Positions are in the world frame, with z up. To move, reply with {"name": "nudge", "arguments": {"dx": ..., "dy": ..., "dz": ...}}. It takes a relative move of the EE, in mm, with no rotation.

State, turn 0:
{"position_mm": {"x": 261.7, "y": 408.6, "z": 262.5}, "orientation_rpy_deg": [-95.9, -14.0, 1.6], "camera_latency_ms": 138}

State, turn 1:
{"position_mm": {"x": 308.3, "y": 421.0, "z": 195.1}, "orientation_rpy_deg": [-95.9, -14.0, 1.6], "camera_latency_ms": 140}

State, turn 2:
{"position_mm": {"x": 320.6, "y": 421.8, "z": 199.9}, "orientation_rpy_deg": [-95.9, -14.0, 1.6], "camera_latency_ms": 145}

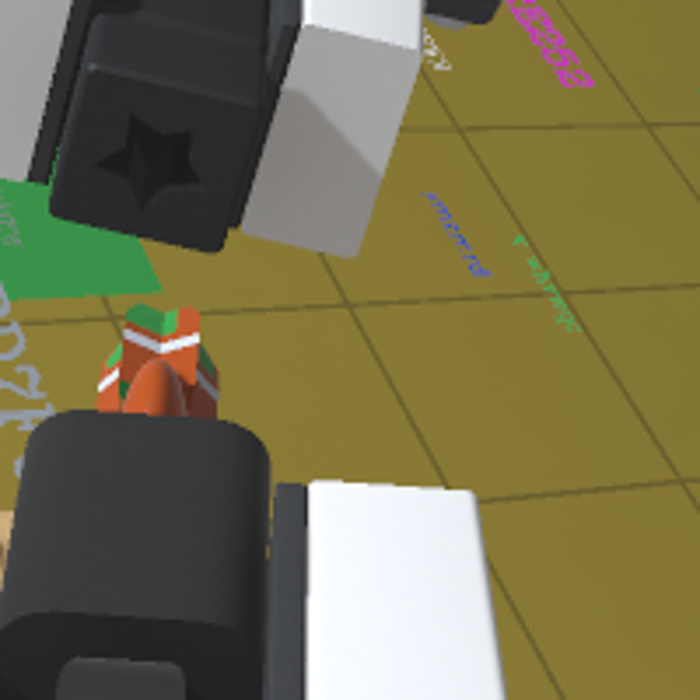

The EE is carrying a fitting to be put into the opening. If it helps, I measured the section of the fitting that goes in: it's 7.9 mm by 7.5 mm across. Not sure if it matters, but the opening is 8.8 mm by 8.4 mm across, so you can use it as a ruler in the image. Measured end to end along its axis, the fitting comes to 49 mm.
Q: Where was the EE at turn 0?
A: {"x": 261.7, "y": 408.6, "z": 262.5}
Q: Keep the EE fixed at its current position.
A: {"name": "nudge", "arguments": {"dx": 0.0, "dy": 0.0, "dz": 0.0}}
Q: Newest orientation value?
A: [-95.9, -14.0, 1.6]
